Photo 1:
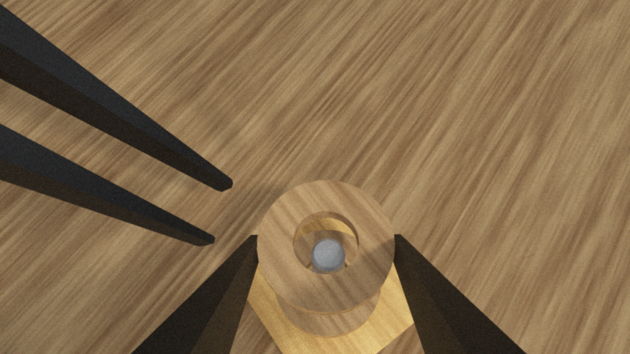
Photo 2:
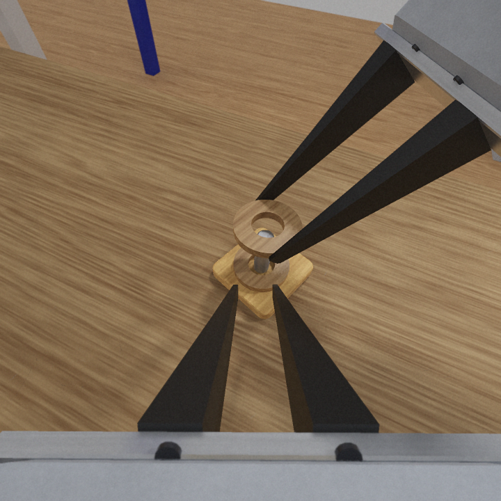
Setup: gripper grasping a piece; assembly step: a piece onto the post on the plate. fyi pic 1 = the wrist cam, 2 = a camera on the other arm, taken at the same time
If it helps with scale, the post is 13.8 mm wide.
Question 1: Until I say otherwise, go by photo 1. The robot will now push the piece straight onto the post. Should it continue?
Yes. It's lined up and straight, so push it straight on.
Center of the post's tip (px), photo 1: [328, 253]
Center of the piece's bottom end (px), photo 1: [325, 247]
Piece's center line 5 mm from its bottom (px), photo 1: [325, 243]
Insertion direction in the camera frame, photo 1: [0.02, 0.46, 0.89]
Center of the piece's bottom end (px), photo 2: [267, 230]
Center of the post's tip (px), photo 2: [265, 235]
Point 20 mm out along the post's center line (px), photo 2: [268, 218]
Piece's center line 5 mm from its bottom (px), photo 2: [267, 225]
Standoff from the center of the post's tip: 7.8 mm
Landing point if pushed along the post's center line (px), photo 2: [266, 236]
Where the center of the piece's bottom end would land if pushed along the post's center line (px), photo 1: [325, 253]
